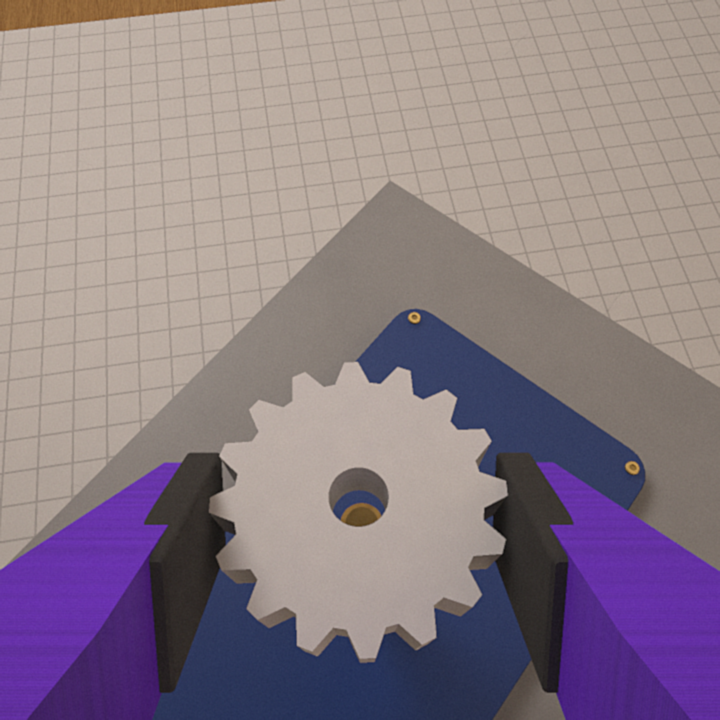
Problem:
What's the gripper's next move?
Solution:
It's lined up and straight, so push it straight on.
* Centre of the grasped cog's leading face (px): (359, 516)
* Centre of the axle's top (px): (361, 523)
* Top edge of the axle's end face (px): (361, 507)
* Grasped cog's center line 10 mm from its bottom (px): (358, 503)
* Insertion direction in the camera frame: [0.00, 0.43, 0.90]
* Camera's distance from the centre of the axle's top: 14.2 cm
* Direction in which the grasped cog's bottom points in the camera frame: [0.01, 0.43, 0.90]
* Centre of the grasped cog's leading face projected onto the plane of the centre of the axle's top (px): (359, 525)
